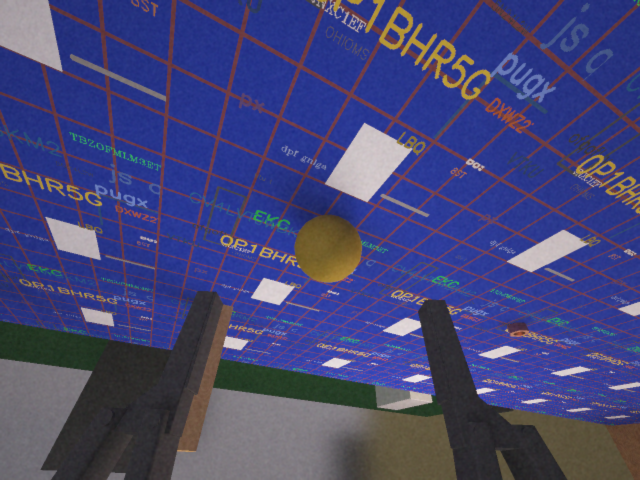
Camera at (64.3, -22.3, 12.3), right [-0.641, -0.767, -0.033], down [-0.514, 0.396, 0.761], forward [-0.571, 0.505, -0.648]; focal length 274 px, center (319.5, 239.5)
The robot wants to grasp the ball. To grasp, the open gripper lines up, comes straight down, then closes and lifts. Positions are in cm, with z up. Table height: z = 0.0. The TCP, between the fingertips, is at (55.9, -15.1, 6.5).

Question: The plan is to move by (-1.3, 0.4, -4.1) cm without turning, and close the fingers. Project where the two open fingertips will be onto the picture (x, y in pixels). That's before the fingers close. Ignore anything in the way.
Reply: (253, 245) and (408, 250)

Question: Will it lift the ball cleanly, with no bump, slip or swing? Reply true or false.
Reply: true
